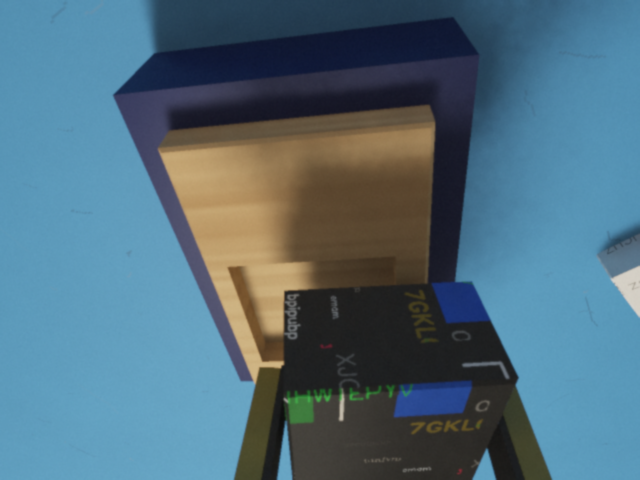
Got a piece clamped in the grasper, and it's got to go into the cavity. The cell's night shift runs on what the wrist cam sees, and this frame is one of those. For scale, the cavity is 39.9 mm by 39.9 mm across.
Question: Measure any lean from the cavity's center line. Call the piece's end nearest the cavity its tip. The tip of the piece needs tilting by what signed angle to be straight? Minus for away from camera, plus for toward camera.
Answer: +2.9°
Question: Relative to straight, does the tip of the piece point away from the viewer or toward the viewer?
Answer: away
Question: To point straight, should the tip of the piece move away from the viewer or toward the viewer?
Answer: toward
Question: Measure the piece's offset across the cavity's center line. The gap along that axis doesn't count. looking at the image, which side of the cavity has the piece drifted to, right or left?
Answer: right
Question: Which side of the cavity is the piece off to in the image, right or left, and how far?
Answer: Right, 12.9 mm
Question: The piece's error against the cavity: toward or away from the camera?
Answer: Toward
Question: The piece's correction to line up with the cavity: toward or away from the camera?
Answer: Away
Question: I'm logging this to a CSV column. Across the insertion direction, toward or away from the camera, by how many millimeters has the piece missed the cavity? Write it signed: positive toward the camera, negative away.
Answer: 4.4
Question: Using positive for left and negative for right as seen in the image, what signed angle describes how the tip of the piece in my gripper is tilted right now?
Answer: 6.1°
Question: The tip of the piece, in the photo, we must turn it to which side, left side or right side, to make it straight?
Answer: right
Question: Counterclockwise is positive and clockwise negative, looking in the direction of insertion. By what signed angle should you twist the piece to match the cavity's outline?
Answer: +6.8°
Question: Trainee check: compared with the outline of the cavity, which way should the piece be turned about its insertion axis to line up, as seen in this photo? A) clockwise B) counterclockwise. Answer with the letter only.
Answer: B
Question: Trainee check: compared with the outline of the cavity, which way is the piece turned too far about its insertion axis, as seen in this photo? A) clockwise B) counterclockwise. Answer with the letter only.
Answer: A
